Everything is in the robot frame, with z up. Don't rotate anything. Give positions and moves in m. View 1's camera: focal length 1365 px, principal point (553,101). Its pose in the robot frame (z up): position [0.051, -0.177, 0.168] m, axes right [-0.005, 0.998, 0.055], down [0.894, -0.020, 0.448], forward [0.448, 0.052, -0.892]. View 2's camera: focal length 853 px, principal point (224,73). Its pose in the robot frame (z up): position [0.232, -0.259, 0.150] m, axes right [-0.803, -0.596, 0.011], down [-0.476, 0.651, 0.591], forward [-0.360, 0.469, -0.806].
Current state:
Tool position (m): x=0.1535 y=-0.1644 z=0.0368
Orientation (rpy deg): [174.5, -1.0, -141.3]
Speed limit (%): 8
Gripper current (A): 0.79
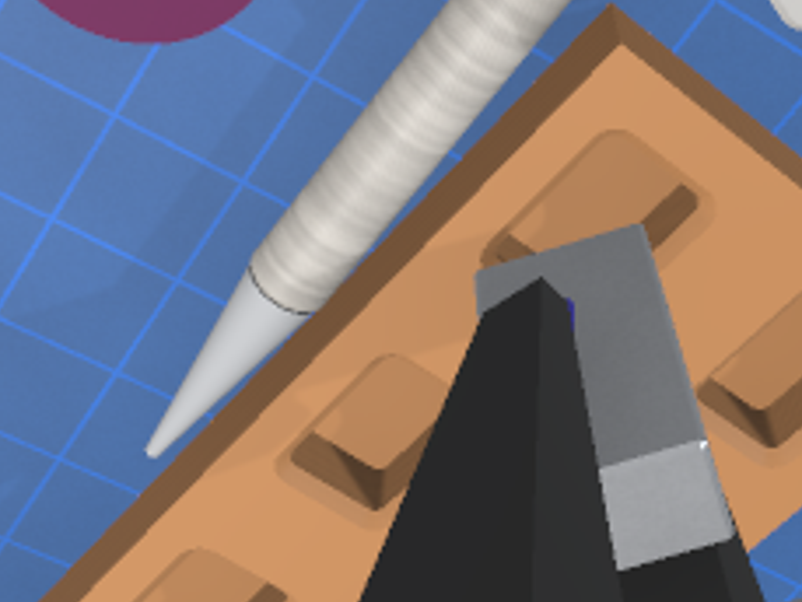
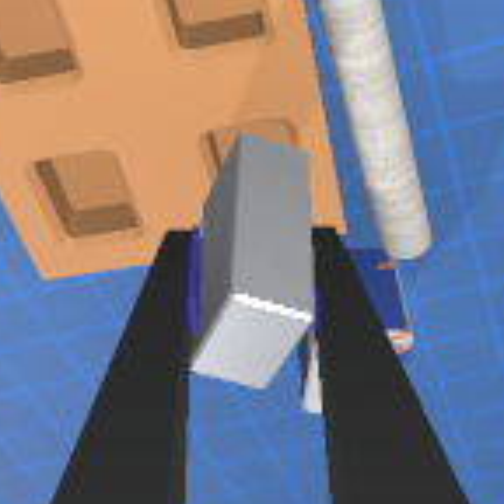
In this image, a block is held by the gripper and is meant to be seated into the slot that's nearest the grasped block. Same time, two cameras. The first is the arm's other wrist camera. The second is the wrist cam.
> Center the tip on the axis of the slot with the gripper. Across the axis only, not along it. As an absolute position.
x=0.1498 y=-0.1605 z=0.0368
